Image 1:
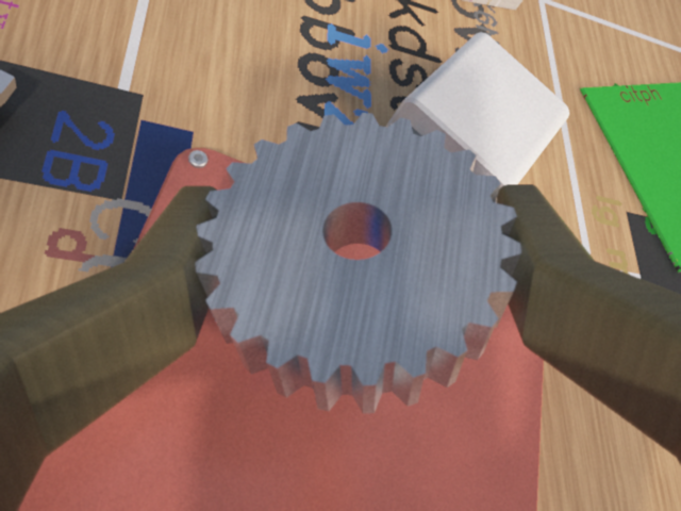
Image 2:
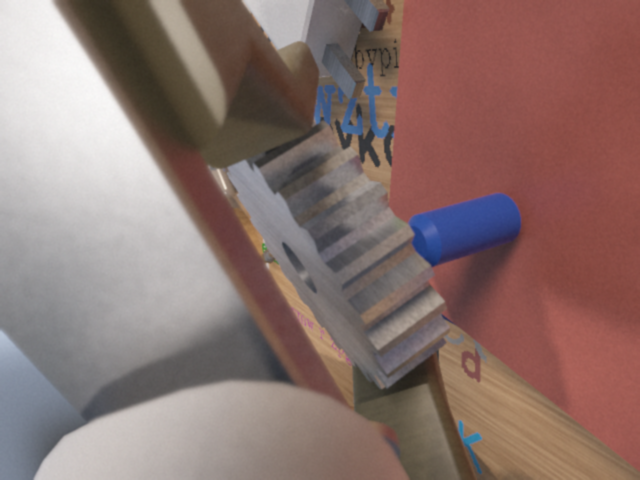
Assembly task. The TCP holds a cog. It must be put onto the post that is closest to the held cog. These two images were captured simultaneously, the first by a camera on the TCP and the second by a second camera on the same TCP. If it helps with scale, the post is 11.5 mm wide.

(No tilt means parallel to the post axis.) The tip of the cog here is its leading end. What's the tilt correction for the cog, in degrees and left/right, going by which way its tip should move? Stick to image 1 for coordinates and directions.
22° left
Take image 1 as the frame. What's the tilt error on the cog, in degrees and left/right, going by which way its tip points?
22° right
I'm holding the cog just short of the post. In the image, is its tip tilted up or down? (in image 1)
Down
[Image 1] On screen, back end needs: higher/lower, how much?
Lower, 6°
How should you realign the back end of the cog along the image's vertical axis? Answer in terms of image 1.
Tilt it down
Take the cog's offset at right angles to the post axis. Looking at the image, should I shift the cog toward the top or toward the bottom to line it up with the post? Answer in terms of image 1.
Shift it toward the bottom of the image.
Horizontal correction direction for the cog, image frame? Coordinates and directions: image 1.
left
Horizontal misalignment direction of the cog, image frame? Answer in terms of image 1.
right
